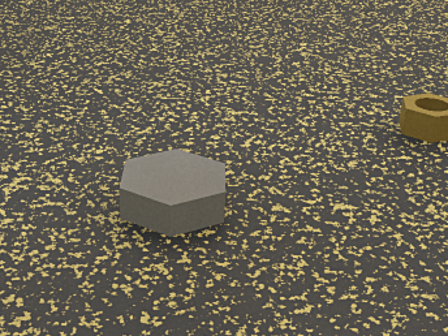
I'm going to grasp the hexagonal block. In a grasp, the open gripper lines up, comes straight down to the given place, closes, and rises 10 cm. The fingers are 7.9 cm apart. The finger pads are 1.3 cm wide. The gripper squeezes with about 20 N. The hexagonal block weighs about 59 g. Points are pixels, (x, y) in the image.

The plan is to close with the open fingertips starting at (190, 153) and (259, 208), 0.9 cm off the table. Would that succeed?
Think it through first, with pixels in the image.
Way in: clear.
The fingers overlap it by 1.1 cm from their tips.
They only catch its edge, so the first finger pushes it aside.
Answer: No
